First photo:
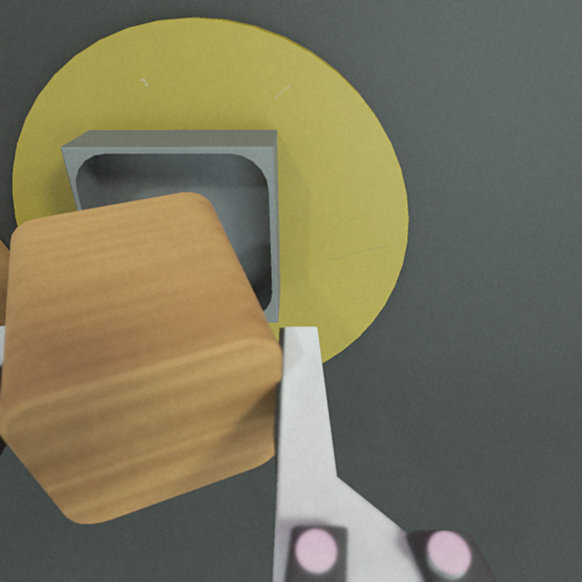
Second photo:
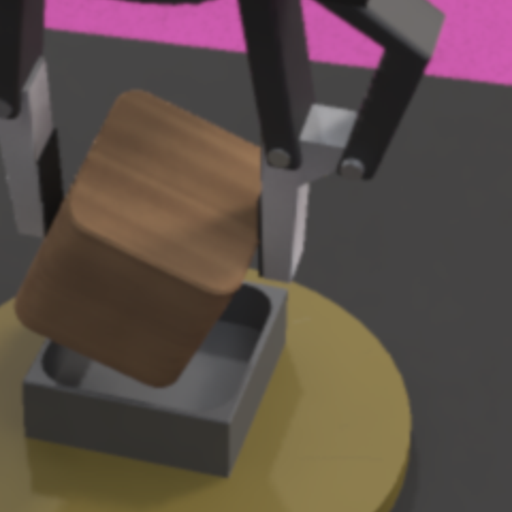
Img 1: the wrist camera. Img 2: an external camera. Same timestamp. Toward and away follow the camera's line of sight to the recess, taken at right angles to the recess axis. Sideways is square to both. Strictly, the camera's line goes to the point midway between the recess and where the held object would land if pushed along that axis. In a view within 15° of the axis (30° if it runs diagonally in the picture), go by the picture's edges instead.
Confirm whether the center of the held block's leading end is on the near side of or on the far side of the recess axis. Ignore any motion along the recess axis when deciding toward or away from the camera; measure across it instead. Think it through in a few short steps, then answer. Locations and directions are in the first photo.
The first photo: leading end at (132, 278), recess at (180, 244)
The second photo: leading end at (119, 289), recess at (158, 333)
Let g be the gap along the axis, d the offset away from the first photo's camera, and s the offset to the right in the first photo
s ≈ -5.6 mm
In the first photo it looks 11.6 mm out along the axis: 0.49 g + 0.87 d + 0.04 s = 11.6
In the second photo it looks 9.7 mm out along the axis: 0.75 g - 0.41 d - 0.51 s = 9.7
Solving: g = 12.7 mm, d = 6.5 mm
So: far side

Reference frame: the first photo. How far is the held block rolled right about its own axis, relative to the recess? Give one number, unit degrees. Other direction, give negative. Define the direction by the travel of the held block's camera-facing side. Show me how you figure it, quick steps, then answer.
Across its leading end, its midline runs from (41, 298) to (215, 259)
Matched to the recess, that would run from (40, 298) to (215, 260)
So it's rolled about 0°
So: 0

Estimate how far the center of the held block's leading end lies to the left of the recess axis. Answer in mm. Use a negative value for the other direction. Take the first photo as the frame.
5.6
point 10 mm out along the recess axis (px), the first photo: (170, 263)
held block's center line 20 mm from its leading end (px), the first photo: (147, 342)
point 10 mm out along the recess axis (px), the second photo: (158, 299)
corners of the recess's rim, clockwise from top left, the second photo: (97, 255), (280, 290), (225, 417), (29, 378)
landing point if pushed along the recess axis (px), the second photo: (120, 332)
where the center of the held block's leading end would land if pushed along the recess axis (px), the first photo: (148, 252)
